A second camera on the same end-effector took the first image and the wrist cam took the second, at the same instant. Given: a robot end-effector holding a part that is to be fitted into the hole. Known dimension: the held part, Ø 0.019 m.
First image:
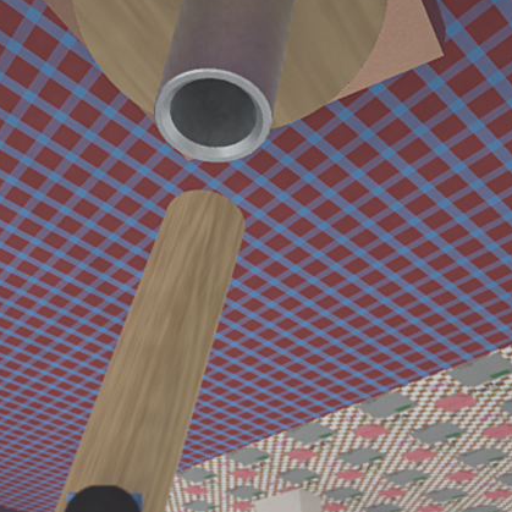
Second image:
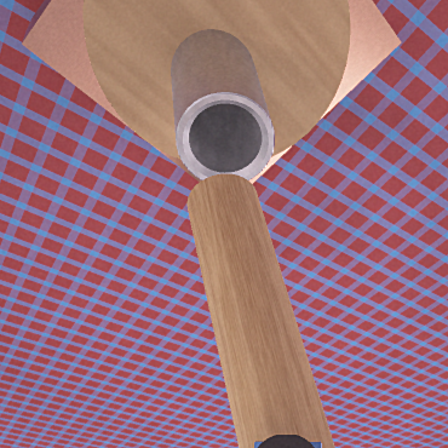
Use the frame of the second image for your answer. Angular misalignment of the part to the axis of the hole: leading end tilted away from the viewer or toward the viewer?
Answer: Toward
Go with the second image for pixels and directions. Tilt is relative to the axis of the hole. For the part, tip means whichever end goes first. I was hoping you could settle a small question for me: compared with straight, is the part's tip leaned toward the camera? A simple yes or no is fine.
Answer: Yes
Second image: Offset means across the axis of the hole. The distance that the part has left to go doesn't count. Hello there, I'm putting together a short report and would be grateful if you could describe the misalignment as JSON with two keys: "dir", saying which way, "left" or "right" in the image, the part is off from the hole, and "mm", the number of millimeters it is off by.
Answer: {"dir": "left", "mm": 4}
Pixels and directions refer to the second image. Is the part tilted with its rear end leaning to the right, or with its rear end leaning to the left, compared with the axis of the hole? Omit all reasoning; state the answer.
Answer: Right
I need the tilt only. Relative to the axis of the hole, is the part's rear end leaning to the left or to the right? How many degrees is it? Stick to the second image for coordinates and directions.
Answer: Right, 4°
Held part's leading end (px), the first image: (205, 222)
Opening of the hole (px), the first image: (211, 120)
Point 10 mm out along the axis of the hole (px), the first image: (204, 151)
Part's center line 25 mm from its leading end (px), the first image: (178, 303)
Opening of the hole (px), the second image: (226, 142)
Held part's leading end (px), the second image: (222, 202)
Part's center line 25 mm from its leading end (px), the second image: (241, 273)
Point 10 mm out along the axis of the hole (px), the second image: (229, 160)
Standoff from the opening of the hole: 3.0 cm
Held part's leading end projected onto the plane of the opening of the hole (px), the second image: (213, 144)
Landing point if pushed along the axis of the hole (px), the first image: (226, 122)
